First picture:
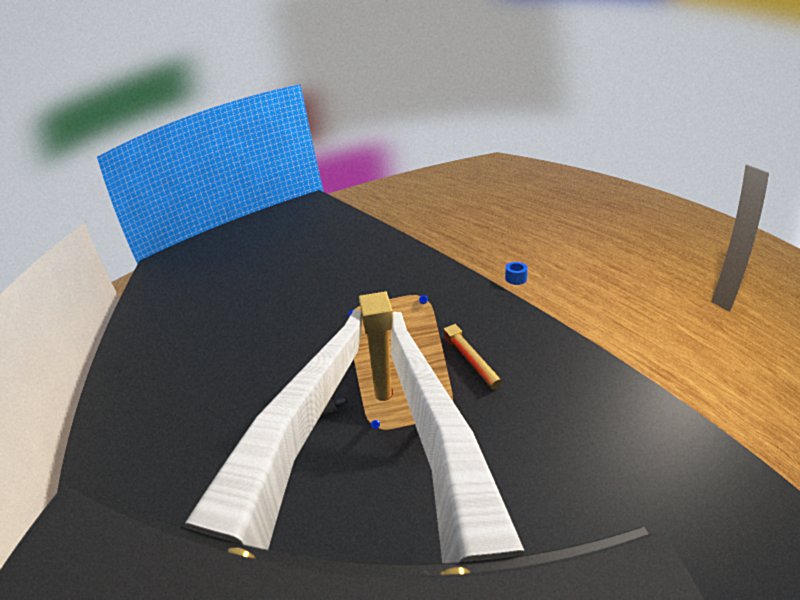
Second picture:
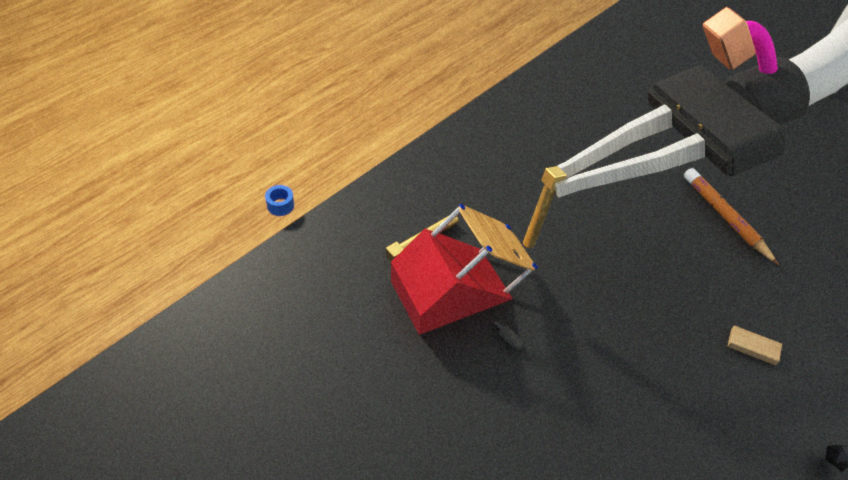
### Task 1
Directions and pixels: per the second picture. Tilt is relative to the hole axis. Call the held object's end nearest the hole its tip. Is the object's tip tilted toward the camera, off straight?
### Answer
No.
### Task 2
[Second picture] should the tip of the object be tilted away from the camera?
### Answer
no
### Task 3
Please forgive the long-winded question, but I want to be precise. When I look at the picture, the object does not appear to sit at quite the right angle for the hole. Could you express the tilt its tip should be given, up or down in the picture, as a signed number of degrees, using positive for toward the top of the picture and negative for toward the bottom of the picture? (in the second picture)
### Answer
+21°
